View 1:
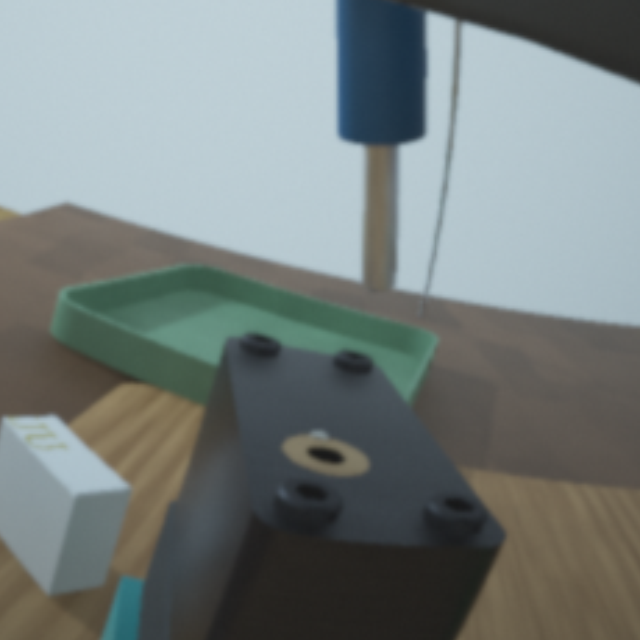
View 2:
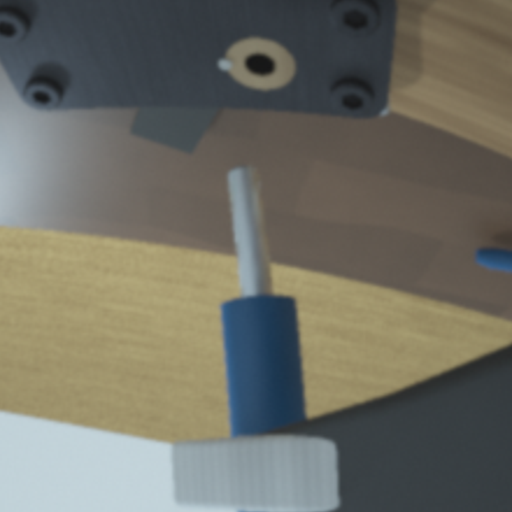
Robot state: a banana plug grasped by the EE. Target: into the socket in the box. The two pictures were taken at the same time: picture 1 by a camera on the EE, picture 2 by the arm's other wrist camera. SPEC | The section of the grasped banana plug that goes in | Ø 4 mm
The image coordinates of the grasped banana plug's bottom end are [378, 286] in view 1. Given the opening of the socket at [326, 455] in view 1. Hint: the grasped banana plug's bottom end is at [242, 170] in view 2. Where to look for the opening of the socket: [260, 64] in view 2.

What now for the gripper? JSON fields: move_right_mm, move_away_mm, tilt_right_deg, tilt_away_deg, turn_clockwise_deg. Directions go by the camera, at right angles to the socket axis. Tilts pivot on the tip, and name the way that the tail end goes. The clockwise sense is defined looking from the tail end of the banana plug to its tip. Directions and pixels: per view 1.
{"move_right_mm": 0.1, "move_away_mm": 0.0, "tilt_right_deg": 12, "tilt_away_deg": 17, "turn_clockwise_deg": 0}

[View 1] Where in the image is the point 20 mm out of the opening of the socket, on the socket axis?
[375, 300]

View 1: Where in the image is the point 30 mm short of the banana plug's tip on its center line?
[381, 19]

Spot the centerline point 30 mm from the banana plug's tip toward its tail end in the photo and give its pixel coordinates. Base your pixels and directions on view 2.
[266, 400]

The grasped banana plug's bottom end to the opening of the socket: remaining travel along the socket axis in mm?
21.6 mm

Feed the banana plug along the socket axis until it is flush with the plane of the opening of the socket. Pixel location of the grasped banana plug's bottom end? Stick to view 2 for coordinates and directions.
[260, 65]

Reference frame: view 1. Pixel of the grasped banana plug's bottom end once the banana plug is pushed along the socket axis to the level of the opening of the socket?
[325, 455]
